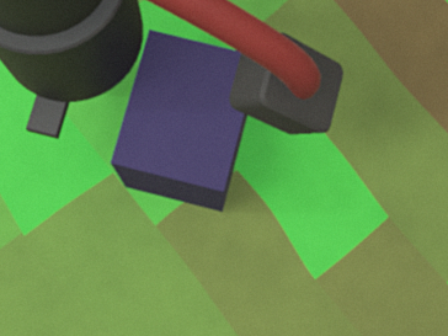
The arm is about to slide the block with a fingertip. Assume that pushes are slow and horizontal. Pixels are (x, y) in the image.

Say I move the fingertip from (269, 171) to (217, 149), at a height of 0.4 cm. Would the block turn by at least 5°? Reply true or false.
false
